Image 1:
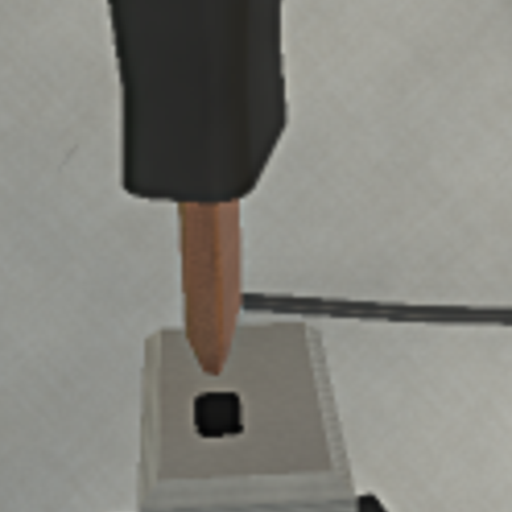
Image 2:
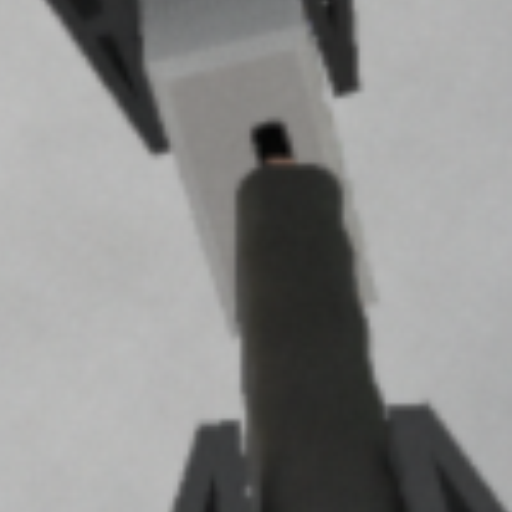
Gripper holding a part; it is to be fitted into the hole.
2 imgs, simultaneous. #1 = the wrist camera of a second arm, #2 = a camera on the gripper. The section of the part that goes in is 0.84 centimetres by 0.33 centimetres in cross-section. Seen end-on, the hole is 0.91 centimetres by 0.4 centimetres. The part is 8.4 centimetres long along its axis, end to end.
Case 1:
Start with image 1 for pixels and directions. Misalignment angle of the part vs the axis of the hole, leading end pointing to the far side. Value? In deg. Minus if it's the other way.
8
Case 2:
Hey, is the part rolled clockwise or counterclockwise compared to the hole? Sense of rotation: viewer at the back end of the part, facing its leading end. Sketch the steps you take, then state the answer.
Across its leading end, its midline runs from (207, 361) to (225, 363)
Matched to the hole, that would run from (207, 363) to (225, 362)
So it's rolled about 15° clockwise
Answer: Clockwise
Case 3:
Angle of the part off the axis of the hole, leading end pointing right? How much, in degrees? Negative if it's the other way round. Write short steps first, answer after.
Leading end at (216, 362)
20 mm back along its center line: (207, 138)
If it were straight, that would be at (204, 126)
The difference has a component of 1.9 px right
At about 12.93 px/mm, that's 1.9 / 12.93 = 0.1 mm
Its back end leans asin(0.1 / 20) = 0° that way
Answer: 0
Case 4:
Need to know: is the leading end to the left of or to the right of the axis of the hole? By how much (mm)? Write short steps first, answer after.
Leading end at (216, 362), hole at (218, 413)
Gap along the axis ≈ 4.7 mm
Pushed straight in, it lands at (218, 414)
Its miss has a component of 0.8 px right
Scale that way ≈ 11.77 px/mm
Offset = 0.8 / 11.77 = 0.1 mm
Answer: Right, 0.1 mm
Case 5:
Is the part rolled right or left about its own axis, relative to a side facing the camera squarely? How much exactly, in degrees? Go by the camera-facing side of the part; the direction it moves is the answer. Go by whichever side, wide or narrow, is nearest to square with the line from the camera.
Left, 14°
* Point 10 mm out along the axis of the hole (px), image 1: (212, 303)
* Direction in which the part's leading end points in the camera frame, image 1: [0.01, 0.83, 0.56]
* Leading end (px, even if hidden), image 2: (279, 180)
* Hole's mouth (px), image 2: (275, 158)
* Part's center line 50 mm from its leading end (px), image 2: (308, 411)
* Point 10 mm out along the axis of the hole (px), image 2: (284, 206)
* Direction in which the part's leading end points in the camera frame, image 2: [-0.11, -0.42, 0.90]
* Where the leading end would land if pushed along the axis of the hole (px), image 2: (275, 158)
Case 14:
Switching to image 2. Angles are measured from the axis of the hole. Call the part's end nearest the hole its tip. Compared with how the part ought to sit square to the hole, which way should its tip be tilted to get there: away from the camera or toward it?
Toward it
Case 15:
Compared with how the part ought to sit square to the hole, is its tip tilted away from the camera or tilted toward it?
Away from the camera
